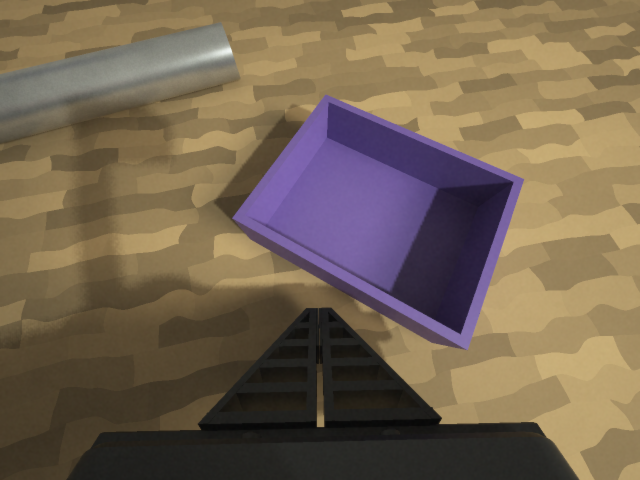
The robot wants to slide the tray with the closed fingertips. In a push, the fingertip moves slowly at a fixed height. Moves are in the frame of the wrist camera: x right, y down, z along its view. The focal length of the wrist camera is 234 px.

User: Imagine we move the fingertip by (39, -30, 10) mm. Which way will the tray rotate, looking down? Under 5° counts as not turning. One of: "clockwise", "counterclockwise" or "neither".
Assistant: counterclockwise
